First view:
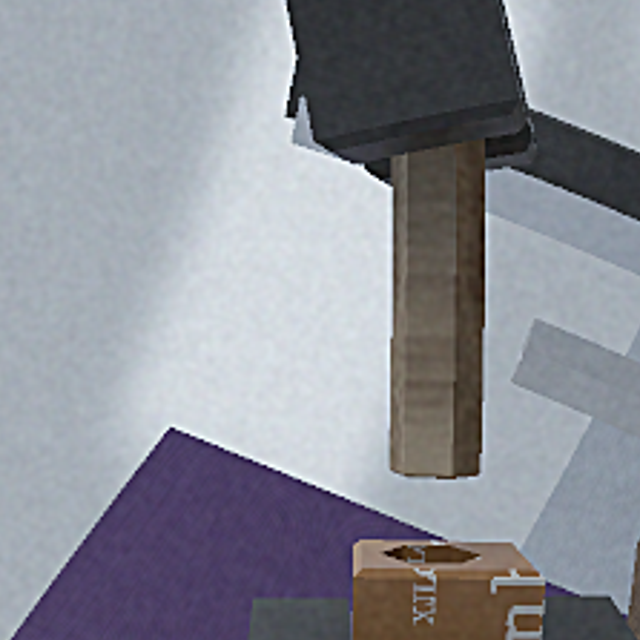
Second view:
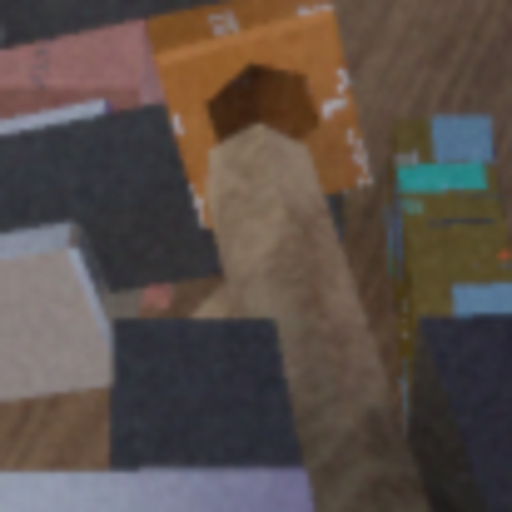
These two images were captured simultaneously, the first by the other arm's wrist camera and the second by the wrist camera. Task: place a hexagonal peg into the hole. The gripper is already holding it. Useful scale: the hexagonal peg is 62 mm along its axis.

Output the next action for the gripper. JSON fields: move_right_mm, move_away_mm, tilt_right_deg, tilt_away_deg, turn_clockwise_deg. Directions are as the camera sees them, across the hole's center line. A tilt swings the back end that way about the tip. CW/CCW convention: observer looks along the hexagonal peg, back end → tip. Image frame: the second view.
{"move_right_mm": 2.6, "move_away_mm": 0.3, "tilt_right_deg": 0, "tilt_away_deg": 0, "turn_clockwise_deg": -14}
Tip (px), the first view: (434, 474)
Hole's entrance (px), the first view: (431, 554)
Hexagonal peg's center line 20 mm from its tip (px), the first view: (437, 320)
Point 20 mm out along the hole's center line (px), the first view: (435, 405)
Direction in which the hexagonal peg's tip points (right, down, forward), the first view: [-0.01, 0.99, 0.17]
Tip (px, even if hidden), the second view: (255, 170)
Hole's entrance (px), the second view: (263, 114)
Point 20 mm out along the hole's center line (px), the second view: (293, 210)
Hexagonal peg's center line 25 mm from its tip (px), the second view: (295, 309)
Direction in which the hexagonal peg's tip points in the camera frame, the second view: [-0.08, -0.54, 0.84]
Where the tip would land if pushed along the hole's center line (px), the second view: (240, 118)
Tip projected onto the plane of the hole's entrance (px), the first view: (431, 558)
